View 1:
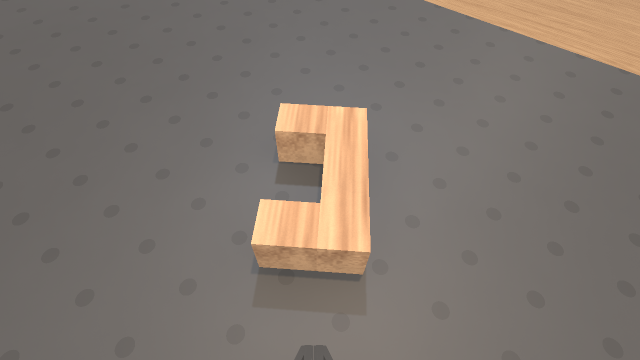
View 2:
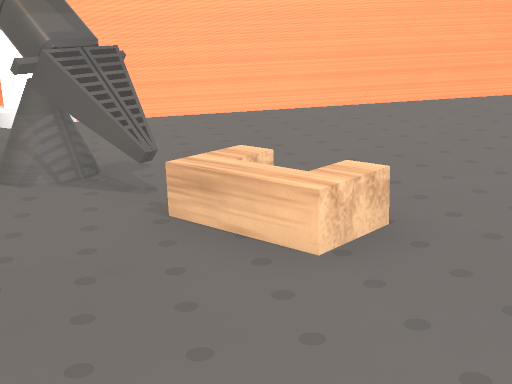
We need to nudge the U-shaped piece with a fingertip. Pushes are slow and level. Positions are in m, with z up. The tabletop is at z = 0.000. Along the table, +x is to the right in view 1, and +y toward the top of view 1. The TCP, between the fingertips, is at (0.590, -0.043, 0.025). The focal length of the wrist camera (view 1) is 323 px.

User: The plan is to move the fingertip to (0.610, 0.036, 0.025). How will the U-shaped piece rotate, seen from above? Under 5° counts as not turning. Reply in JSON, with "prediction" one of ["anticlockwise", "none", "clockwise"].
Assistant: {"prediction": "anticlockwise"}
